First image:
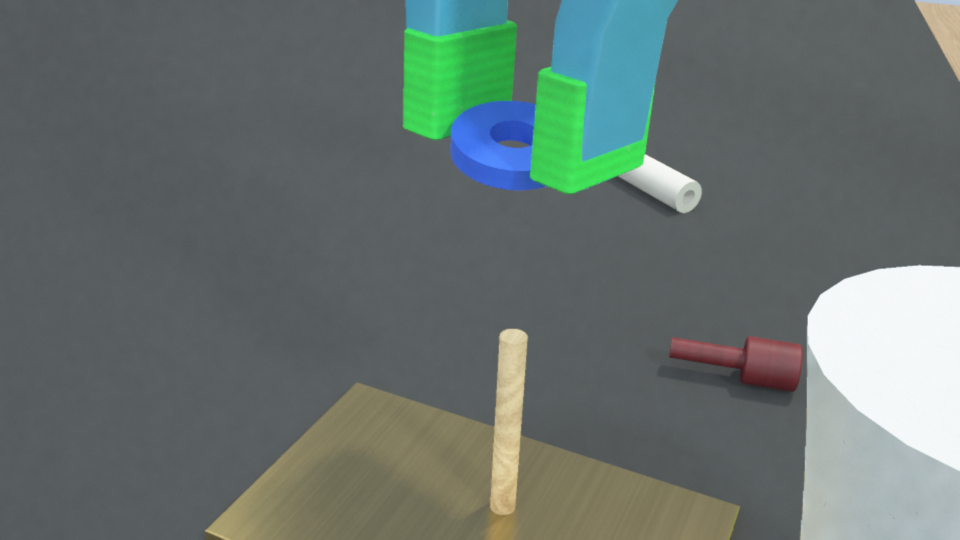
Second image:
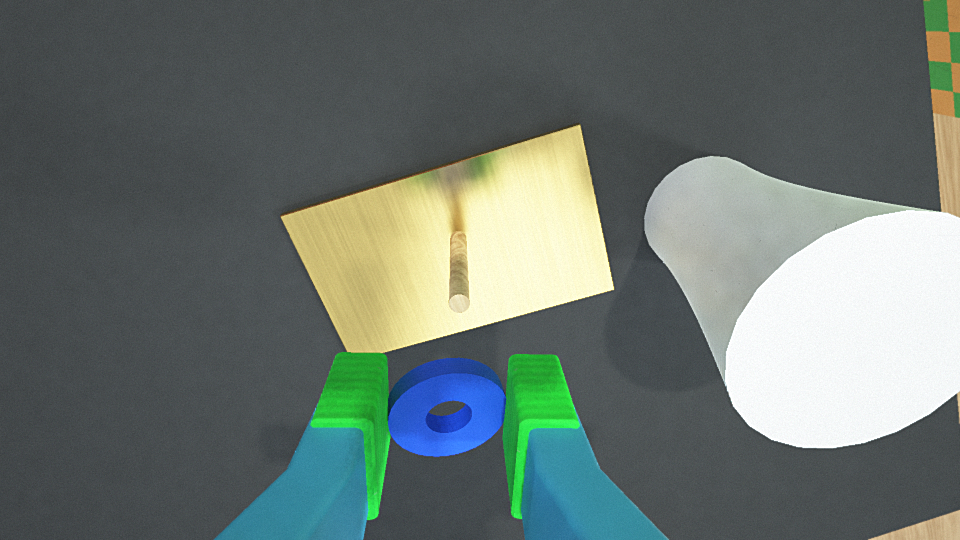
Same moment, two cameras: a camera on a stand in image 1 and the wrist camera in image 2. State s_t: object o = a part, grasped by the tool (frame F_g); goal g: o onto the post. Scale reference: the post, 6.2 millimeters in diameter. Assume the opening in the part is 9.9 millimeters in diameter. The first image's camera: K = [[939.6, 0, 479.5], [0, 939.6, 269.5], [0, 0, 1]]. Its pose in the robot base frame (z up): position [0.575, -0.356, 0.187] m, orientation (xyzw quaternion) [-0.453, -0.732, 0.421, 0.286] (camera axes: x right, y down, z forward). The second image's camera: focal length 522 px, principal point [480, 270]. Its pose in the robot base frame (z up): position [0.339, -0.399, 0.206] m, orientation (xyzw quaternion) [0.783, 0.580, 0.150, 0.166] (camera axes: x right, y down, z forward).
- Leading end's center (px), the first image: [512, 154]
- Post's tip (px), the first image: [513, 336]
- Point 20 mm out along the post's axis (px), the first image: [518, 257]
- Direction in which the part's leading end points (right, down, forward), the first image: [-0.06, 0.75, 0.66]
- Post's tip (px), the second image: [459, 303]
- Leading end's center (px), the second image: [445, 400]
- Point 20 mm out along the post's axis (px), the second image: [459, 342]
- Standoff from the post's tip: 42 mm
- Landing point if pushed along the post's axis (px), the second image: [448, 304]
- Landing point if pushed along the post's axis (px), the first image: [502, 330]
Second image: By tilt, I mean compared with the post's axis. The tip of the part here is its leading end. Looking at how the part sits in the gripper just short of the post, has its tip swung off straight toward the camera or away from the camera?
Its tip has swung 8° toward the camera.
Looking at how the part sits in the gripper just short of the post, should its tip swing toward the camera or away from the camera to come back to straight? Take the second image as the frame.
Its tip should swing 8° away from the camera.
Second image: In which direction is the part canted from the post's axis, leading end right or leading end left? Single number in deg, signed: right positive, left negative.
-9
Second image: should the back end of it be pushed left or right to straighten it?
left
